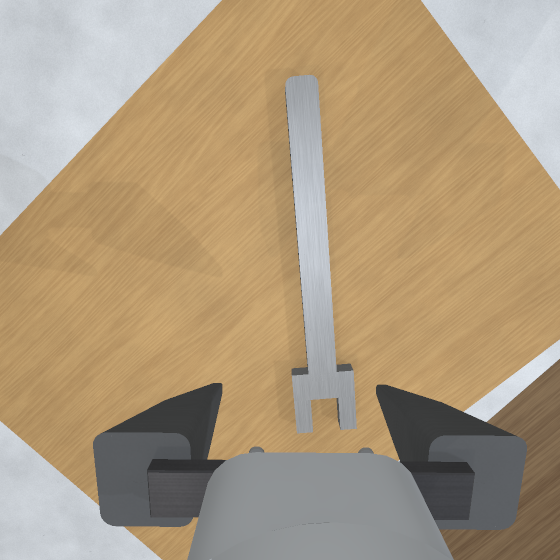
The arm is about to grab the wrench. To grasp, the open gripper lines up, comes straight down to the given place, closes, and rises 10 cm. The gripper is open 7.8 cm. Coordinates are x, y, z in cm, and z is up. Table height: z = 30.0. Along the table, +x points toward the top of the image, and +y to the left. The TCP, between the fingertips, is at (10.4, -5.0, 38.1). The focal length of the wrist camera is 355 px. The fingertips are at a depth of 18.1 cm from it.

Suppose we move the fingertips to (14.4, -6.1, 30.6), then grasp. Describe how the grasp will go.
It's held firmly, and lifts cleanly.

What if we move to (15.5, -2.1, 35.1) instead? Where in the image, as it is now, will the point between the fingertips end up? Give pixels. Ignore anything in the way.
(246, 278)

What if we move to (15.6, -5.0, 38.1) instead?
(300, 288)

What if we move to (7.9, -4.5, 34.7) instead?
(288, 398)

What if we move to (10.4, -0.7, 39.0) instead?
(211, 396)
